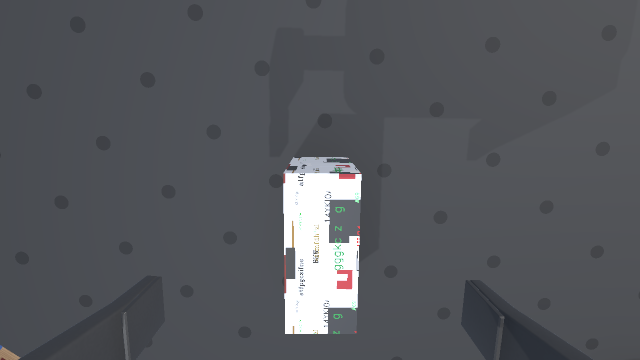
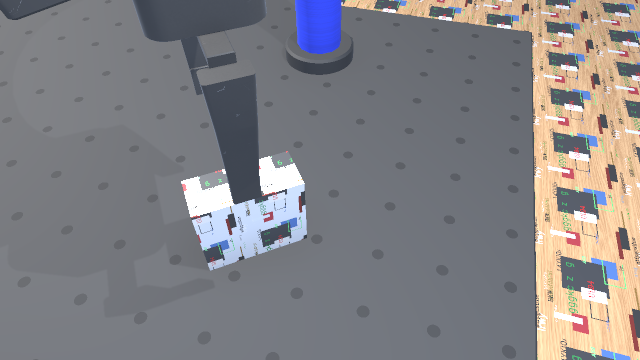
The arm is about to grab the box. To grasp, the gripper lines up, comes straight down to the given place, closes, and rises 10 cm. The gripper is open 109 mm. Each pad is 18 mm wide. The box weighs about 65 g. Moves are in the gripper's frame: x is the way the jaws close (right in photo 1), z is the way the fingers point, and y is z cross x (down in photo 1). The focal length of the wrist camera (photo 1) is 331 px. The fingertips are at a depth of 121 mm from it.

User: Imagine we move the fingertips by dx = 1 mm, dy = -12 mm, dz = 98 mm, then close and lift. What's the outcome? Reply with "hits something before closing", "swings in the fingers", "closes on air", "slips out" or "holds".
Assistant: holds
